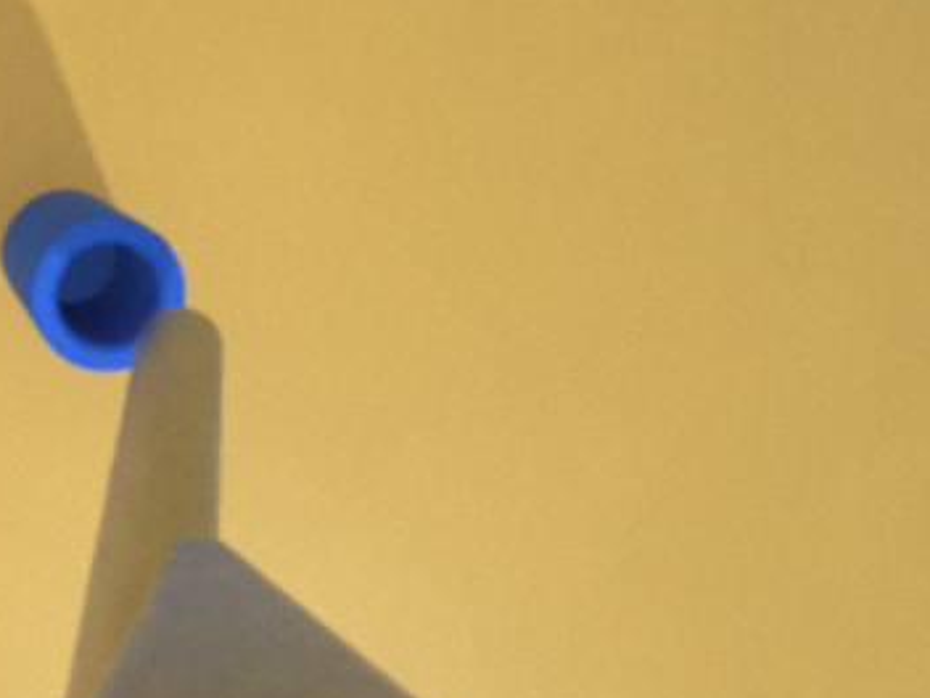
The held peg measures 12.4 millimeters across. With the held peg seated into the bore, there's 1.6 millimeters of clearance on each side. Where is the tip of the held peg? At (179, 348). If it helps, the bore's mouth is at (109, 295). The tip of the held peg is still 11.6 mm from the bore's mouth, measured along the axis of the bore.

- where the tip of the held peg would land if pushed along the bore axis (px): (161, 331)
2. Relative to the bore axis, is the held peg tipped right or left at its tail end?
left
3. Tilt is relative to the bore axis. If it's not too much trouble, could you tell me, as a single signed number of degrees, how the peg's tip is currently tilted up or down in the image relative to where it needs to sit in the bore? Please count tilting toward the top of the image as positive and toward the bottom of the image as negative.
+8°
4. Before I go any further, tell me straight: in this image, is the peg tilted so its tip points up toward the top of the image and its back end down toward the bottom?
Yes
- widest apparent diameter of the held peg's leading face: 87 px
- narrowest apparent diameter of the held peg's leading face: 81 px
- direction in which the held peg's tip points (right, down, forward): [0.04, -0.35, 0.93]
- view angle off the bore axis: 14 degrees
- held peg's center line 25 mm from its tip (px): (171, 420)
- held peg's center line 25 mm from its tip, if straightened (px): (226, 391)
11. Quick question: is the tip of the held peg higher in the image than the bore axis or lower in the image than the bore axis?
lower
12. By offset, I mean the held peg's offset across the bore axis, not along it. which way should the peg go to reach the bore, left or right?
left
